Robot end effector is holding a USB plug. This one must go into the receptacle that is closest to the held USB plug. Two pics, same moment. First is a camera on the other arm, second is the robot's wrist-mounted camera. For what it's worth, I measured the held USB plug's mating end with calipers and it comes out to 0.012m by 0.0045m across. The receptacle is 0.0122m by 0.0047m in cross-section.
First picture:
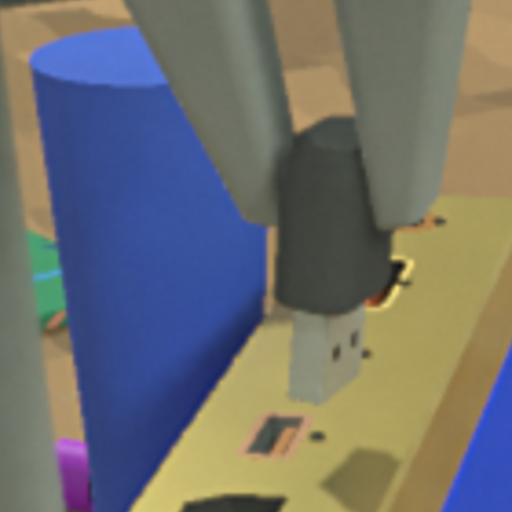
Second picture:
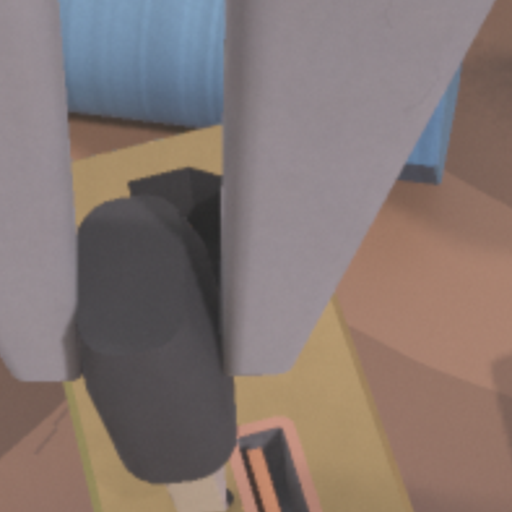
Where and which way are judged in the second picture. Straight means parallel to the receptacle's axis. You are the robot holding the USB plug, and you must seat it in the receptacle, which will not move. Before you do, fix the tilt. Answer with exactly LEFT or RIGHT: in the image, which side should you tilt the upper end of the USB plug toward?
RIGHT

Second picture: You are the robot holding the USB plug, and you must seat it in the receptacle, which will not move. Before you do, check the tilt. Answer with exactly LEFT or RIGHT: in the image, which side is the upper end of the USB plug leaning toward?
LEFT

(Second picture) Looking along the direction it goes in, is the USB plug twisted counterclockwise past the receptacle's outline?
No.

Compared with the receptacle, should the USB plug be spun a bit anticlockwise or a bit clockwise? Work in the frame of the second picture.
anticlockwise

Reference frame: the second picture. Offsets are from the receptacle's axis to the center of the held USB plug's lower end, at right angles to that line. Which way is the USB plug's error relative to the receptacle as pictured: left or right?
Left
